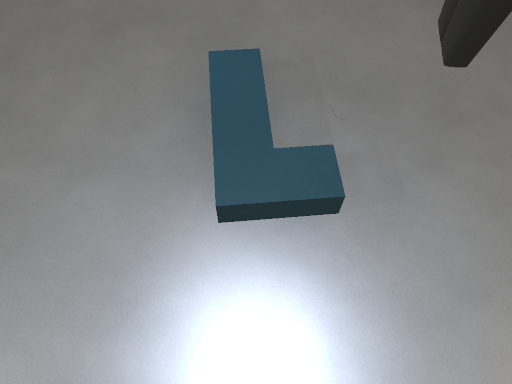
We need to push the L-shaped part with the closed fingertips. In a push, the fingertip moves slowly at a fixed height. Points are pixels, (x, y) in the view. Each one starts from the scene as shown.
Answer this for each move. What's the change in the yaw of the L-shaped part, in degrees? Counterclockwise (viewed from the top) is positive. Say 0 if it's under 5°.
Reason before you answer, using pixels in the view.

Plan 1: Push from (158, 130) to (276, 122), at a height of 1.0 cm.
Center of mass: (254, 139)
Looking along the push, its line passes 0.7 cm left of the center of mass.
Pushing on the left turns it clockwise.
Answer: -25

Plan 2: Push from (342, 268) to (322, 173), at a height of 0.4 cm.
Center of mass: (254, 139)
Looking along the push, its line passes 3.0 cm right of the center of mass.
Pushing on the right turns it counterclockwise.
Answer: 19
